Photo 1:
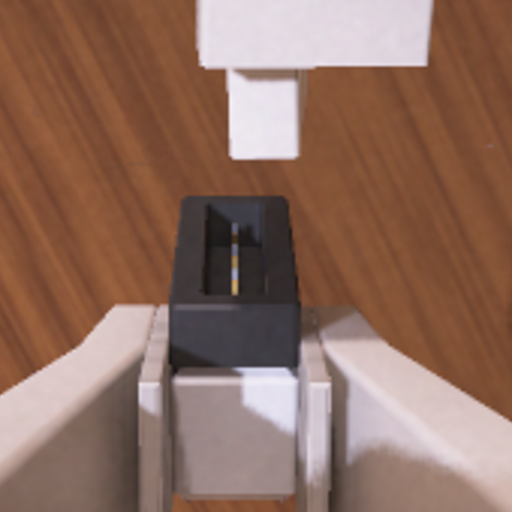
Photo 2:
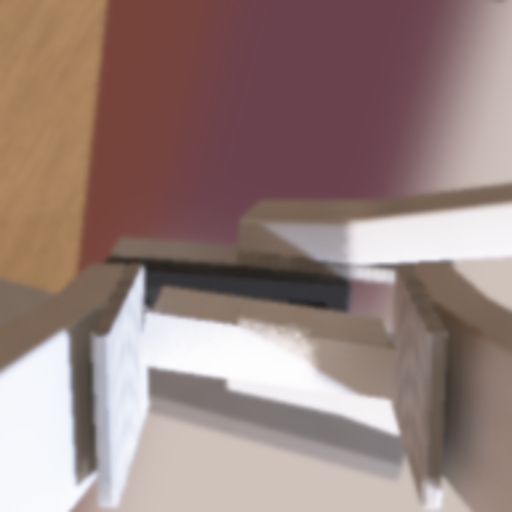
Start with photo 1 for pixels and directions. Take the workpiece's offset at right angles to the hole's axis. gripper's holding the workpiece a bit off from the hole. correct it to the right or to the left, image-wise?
to the left
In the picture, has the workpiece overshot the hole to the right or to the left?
It has overshot to the right.
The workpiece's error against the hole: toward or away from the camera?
Toward
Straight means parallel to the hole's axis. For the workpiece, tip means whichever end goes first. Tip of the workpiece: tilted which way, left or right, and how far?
2° to the right
